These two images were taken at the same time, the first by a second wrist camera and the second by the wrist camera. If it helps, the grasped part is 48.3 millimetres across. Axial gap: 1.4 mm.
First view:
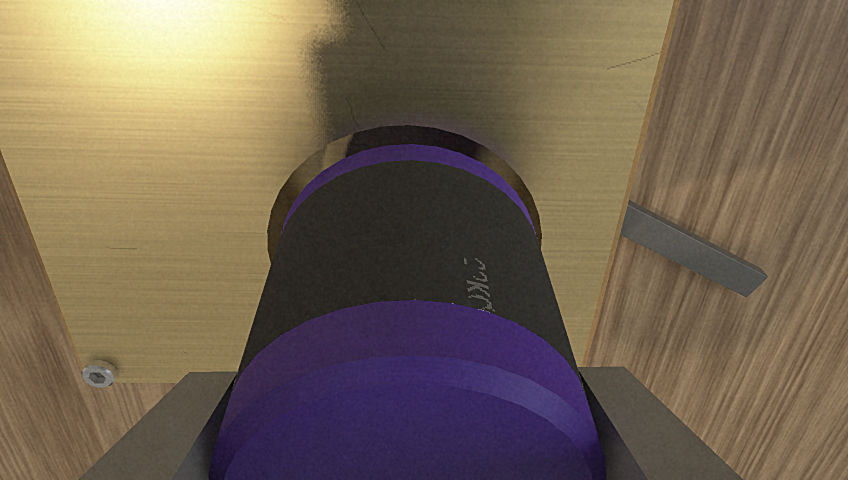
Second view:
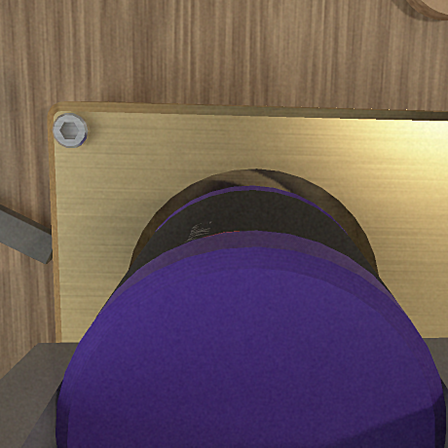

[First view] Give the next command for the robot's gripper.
It's lined up and straight, so push it straight in.
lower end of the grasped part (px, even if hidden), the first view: (408, 254)
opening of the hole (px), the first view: (405, 252)
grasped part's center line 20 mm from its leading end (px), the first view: (409, 324)
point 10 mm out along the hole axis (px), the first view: (405, 284)
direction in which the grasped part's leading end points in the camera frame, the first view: [-0.02, -0.56, 0.83]
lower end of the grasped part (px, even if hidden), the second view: (250, 299)
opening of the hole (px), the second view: (253, 294)
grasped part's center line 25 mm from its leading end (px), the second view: (251, 348)
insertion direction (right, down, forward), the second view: [-0.03, -0.19, 0.98]
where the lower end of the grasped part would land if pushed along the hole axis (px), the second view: (250, 296)
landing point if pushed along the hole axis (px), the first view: (408, 250)
